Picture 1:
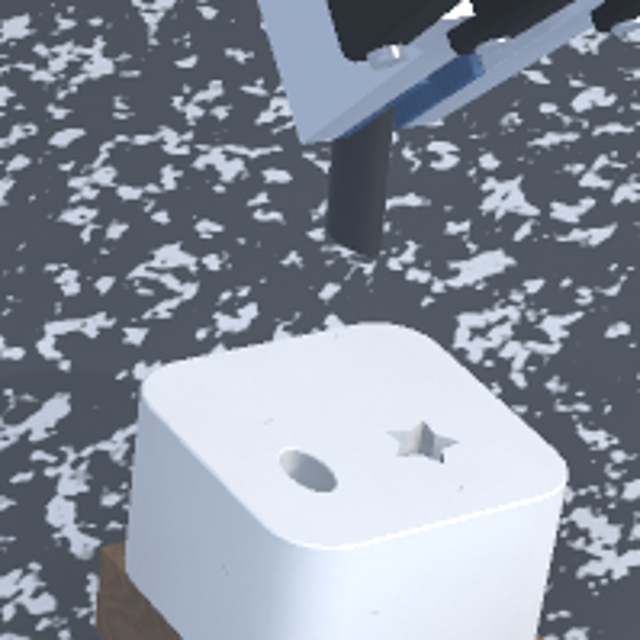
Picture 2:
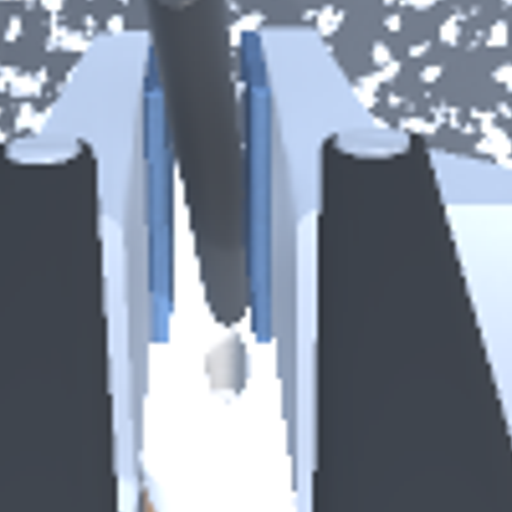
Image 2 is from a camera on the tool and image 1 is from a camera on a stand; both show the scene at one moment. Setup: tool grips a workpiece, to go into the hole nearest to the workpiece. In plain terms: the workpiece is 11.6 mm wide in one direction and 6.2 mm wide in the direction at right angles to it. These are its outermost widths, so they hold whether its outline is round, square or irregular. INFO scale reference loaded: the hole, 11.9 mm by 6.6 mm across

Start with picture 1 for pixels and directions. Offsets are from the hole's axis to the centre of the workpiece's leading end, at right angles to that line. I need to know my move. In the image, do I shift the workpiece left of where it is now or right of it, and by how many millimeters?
Left of it, 1.9 mm
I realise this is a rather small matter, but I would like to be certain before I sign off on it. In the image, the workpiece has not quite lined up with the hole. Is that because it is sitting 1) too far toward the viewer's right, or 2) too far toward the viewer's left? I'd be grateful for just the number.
1
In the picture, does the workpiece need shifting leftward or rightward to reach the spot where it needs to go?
It needs shifting leftward.
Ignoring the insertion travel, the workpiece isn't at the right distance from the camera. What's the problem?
It's too close to the camera.
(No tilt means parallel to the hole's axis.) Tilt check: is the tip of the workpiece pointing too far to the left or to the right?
right
